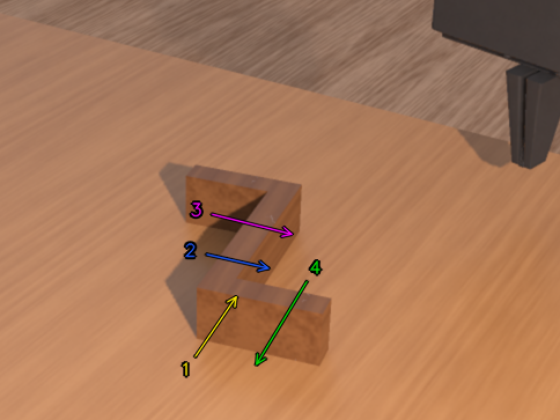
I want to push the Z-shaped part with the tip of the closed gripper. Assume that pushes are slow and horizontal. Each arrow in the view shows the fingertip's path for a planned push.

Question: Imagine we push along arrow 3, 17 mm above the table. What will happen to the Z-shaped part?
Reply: It slides, and turns clockwise by about 20° (seen from above).
